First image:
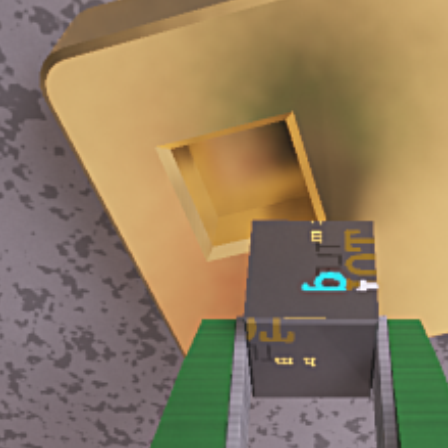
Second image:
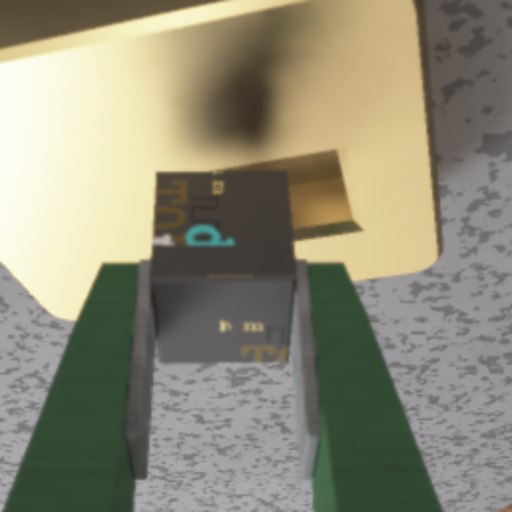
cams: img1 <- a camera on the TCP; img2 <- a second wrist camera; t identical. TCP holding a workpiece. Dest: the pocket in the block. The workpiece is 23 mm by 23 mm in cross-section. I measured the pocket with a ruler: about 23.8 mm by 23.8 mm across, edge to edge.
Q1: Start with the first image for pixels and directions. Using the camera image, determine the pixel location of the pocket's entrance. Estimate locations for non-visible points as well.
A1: (246, 192)
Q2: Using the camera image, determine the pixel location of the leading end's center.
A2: (312, 261)
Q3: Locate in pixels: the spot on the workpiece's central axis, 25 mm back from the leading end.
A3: (311, 359)
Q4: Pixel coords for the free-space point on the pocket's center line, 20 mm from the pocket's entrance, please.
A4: (239, 248)
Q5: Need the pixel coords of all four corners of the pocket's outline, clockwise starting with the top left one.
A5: (168, 153), (285, 124), (318, 227), (212, 252)
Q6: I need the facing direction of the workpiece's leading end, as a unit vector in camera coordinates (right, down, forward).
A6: [-0.02, -0.78, 0.62]
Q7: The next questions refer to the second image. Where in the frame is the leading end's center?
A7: (222, 215)
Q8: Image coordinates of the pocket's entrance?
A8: (288, 203)
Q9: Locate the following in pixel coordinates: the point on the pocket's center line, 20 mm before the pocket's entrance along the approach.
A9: (292, 287)
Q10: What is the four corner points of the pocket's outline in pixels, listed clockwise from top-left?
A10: (215, 176), (337, 155), (354, 227), (245, 244)
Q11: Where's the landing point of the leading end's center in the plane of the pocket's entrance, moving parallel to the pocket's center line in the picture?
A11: (222, 171)
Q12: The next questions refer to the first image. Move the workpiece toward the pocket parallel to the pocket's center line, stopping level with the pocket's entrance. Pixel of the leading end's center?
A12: (312, 233)
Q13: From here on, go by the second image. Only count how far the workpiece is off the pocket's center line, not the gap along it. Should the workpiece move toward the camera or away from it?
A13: away
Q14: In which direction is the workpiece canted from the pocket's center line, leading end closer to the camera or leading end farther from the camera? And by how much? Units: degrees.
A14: Farther, 9.2 degrees
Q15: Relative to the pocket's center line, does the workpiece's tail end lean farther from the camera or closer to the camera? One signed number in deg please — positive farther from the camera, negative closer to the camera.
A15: -9.2
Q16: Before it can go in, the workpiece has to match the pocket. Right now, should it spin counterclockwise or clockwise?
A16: counterclockwise
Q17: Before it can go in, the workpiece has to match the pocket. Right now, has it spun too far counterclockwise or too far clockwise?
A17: clockwise
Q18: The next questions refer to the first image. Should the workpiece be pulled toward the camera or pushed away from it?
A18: pulled
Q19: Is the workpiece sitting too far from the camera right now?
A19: Yes
